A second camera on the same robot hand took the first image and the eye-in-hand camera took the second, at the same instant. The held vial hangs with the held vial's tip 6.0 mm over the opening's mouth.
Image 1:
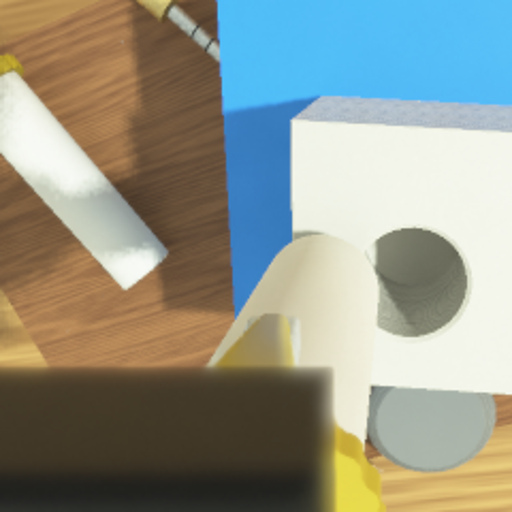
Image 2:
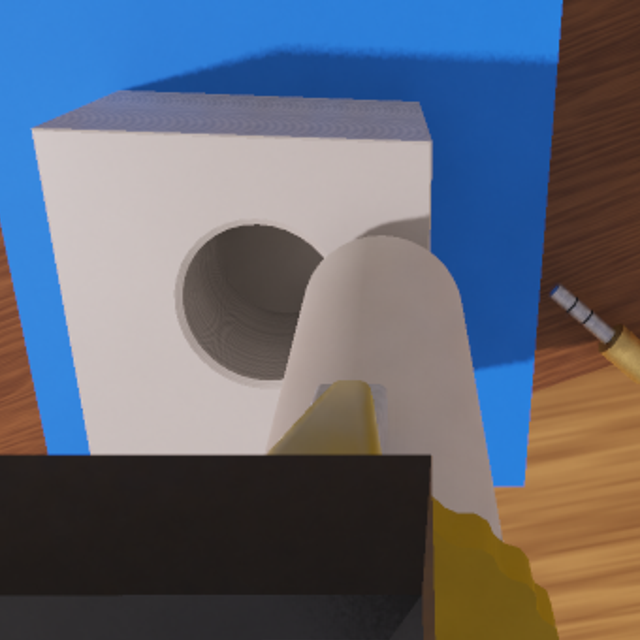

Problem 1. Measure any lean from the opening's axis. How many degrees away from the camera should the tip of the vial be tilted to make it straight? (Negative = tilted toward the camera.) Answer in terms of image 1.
-2.3°
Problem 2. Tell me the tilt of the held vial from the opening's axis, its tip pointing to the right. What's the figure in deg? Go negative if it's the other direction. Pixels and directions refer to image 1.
-0.6
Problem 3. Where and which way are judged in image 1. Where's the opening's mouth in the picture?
[410, 286]
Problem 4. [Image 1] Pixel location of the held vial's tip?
[322, 291]
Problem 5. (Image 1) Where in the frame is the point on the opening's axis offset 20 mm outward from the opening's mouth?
[409, 313]
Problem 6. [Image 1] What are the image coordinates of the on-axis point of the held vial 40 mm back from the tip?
[302, 349]
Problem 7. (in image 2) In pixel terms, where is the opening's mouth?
[262, 307]
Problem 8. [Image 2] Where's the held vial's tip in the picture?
[383, 314]
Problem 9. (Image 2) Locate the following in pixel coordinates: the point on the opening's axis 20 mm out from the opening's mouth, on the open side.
[250, 342]
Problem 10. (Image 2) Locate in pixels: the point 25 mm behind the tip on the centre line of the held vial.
[381, 367]
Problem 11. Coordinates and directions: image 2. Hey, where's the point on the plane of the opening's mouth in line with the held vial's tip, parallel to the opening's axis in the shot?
[383, 305]
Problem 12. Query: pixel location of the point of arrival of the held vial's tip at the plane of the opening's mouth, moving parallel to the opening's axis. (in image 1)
[324, 284]
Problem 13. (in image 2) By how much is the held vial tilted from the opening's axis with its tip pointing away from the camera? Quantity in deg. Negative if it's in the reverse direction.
-2.3
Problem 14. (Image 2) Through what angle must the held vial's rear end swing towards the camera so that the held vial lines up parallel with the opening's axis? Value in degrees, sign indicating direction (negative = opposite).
2.3
